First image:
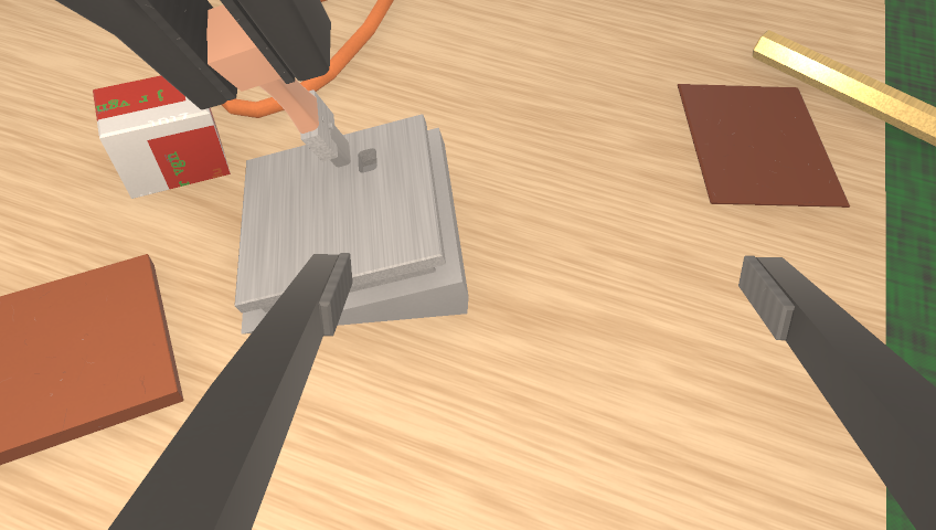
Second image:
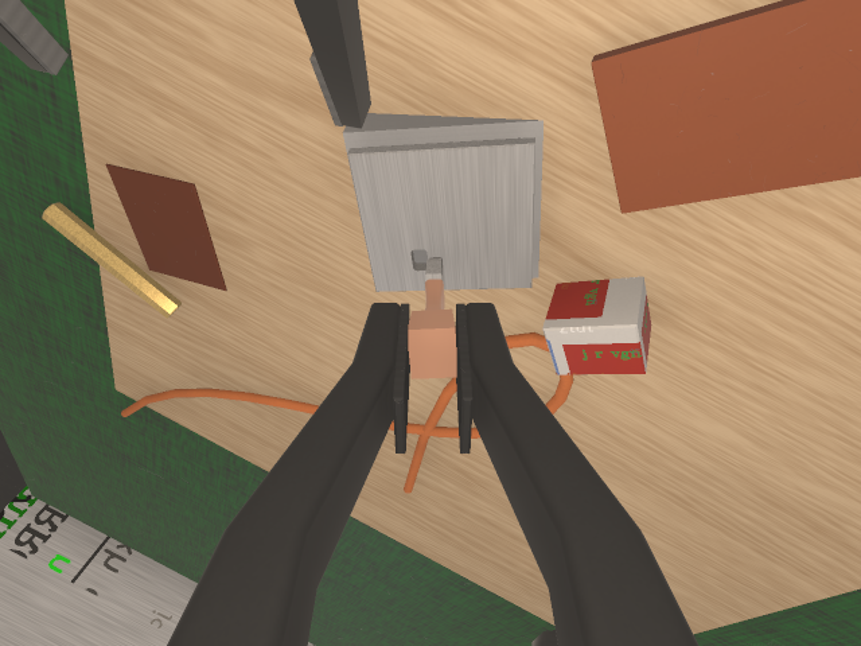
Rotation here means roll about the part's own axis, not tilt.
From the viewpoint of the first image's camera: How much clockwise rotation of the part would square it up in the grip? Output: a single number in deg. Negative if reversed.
+4
